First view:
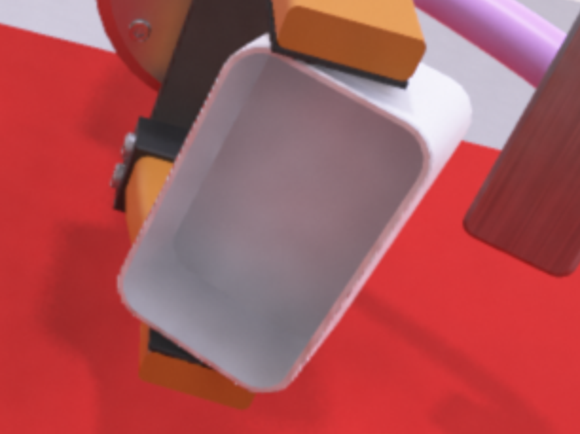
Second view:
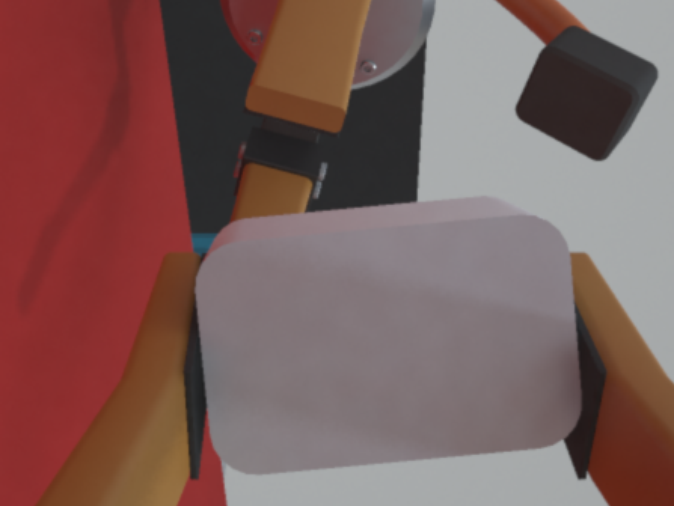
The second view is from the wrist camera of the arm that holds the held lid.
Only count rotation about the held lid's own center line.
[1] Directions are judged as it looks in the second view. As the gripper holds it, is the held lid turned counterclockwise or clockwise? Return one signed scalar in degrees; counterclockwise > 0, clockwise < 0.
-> 5

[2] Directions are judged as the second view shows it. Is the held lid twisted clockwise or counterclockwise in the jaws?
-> Counterclockwise

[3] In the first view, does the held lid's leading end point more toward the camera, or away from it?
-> Toward

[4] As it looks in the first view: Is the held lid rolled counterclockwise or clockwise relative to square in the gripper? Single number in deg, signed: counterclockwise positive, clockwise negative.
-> -5

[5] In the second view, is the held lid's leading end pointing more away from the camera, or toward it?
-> Away
